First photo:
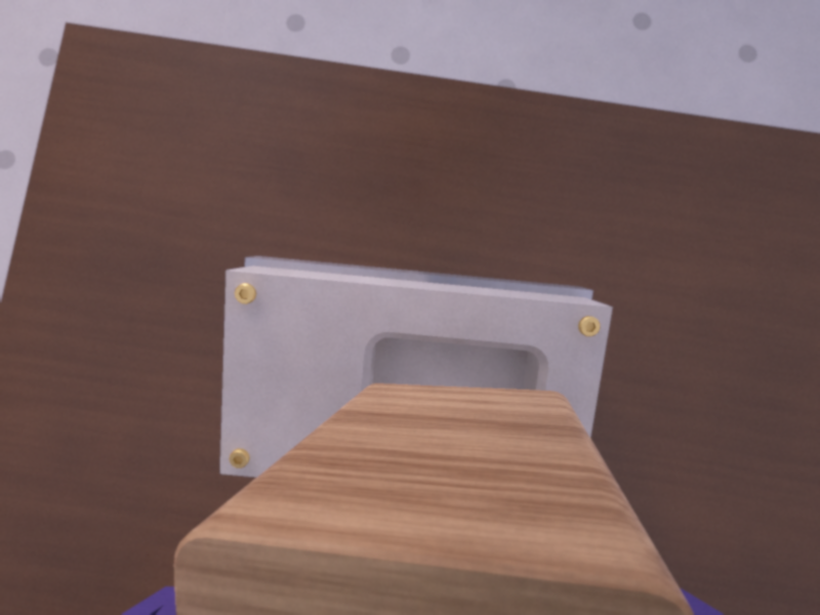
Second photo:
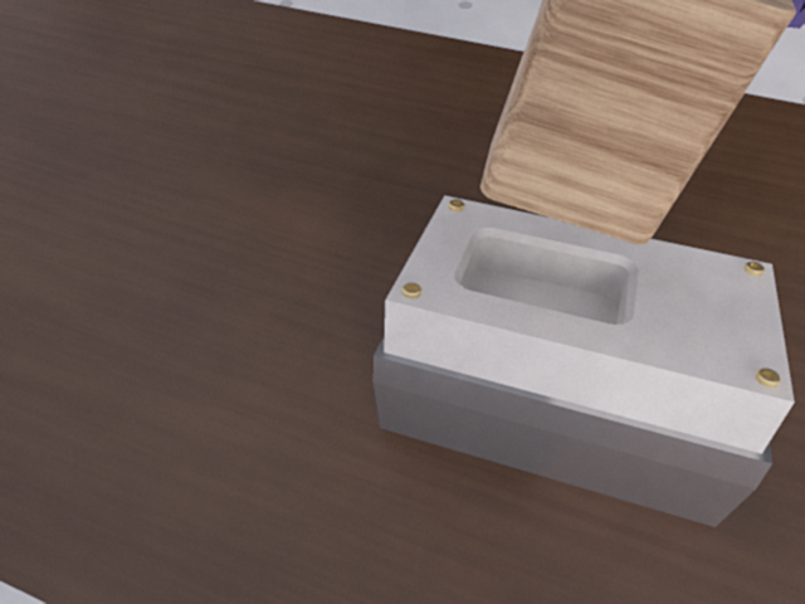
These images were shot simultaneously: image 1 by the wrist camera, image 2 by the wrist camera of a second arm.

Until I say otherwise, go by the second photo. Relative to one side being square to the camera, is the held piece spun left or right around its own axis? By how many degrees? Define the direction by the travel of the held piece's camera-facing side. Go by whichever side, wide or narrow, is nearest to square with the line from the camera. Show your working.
Across its leading end, its midline runs from (487,166) to (645,215)
Square to the camera, that would run from (491,158) to (644,225)
So it's rolled about 11° right
Final answer: Right, 11 degrees
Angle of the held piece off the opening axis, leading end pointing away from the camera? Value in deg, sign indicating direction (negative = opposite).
+4
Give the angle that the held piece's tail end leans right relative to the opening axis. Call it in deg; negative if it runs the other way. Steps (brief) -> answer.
Leading end at (566,191)
30 mm back along its center line: (615,89)
If it were straight, that would be at (591,79)
The difference has a component of 25.3 px right
At about 4.42 px/mm, that's 25.3 / 4.42 = 5.7 mm
Its tail end leans asin(5.7 / 30) = 11° that way, so its leading end points left
Final answer: +11
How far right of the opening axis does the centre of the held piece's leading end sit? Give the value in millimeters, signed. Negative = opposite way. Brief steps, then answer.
Leading end at (566,191), opening at (547,271)
Gap along the axis ≈ 25.0 mm
Pushed straight in, it lands at (549,266)
Its miss has a component of 0.3 px right
Scale that way ≈ 3.56 px/mm
Offset = 0.3 / 3.56 = 0.1 mm
Final answer: +0.1
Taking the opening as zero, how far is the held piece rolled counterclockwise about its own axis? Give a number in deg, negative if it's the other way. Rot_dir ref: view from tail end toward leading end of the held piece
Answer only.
+6
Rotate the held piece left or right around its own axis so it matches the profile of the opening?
Left
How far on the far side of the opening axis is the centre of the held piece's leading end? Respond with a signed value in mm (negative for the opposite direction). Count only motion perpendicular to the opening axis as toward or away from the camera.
+2.7
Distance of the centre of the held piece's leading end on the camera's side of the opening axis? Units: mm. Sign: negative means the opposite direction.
-2.7
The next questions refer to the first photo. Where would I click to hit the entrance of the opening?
(452,397)
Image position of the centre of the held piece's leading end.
(461,449)
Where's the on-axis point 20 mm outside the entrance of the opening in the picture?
(460,428)
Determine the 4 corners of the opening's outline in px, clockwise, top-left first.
(373,337), (543,353), (528,454), (364,438)
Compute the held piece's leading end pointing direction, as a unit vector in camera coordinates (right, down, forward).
[0.20, -0.06, 0.98]
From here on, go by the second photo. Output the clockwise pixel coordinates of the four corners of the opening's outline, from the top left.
(481,228), (632,261), (625,322), (457,282)
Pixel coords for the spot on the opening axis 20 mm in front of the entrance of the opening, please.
(561,212)
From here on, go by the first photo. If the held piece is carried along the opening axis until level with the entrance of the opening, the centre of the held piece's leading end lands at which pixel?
(451,406)
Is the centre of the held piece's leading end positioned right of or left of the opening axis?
Left
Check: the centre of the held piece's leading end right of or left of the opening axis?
Left
